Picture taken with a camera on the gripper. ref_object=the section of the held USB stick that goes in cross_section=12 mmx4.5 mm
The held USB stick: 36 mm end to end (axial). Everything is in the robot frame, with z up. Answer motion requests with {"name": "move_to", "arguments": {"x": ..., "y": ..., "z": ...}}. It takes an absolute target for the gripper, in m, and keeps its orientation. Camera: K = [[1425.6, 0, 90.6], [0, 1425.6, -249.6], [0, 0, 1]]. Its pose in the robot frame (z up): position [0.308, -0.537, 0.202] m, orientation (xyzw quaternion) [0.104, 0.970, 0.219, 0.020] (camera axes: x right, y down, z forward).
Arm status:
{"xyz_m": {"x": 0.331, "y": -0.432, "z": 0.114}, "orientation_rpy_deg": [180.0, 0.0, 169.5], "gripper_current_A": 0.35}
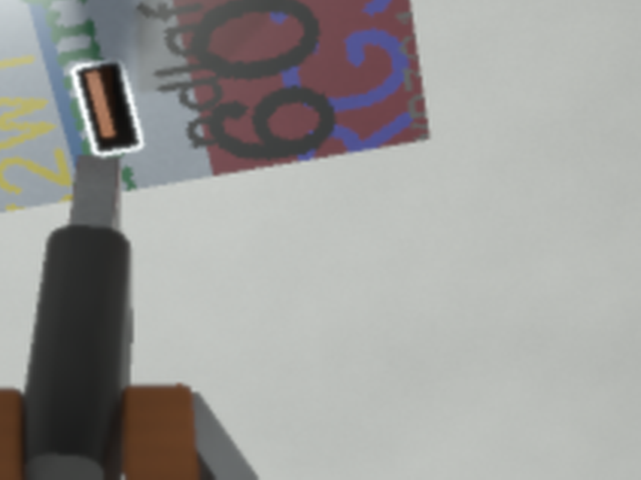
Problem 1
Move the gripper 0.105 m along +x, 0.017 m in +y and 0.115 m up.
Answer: {"name": "move_to", "arguments": {"x": 0.436, "y": -0.415, "z": 0.229}}
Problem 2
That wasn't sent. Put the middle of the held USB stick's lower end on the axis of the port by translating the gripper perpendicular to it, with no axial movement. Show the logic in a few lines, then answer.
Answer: Now at {"x": 0.331, "y": -0.432, "z": 0.114}
Move by {"x": -0.001, "y": 0.001, "z": 0.000}
x: 0.331 - 0.001 = 0.330
y: -0.432 + 0.001 = -0.431
z: 0.114 + 0.000 = 0.114
So: {"name": "move_to", "arguments": {"x": 0.330, "y": -0.431, "z": 0.114}}
